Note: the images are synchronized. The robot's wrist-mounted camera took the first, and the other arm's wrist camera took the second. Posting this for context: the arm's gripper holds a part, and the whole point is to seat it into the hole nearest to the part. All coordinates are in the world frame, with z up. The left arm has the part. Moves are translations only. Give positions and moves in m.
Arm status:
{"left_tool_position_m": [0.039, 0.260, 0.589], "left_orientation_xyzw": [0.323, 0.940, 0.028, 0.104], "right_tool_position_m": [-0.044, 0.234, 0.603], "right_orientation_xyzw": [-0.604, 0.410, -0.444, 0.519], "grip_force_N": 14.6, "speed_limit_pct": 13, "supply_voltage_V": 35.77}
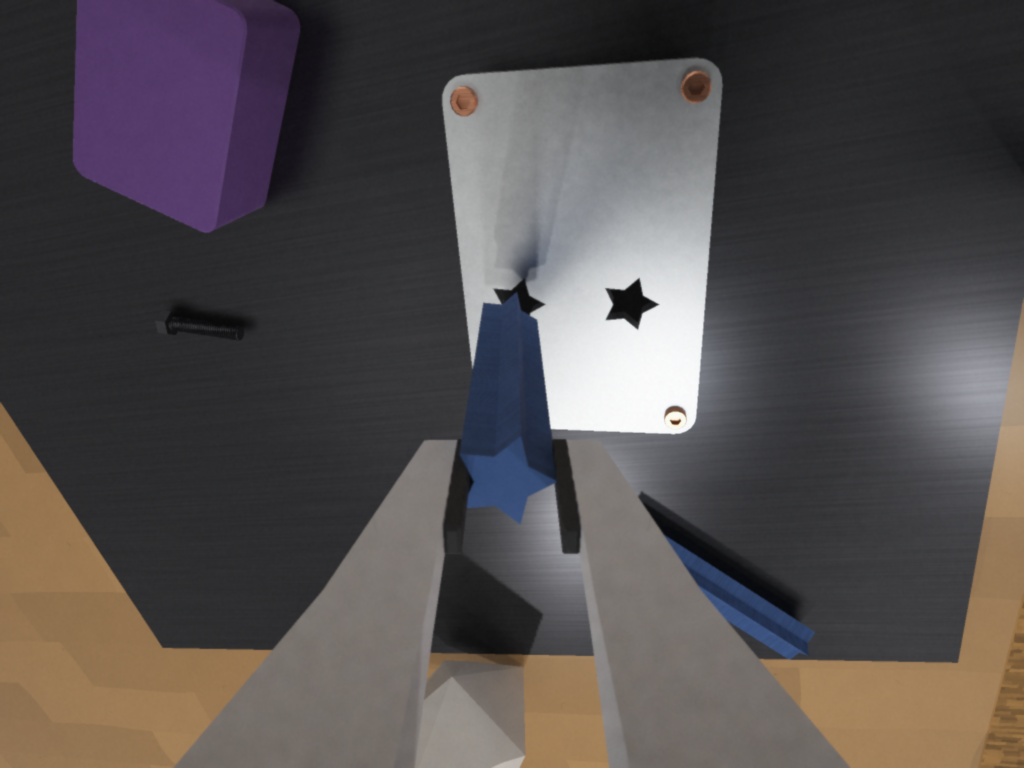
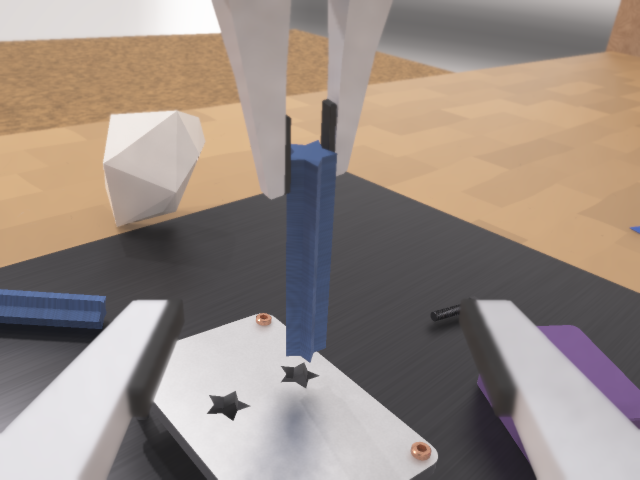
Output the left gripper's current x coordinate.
0.039
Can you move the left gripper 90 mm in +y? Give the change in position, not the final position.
[0.000, 0.090, 0.000]
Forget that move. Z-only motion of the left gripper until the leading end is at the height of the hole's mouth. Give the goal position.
[0.039, 0.260, 0.577]
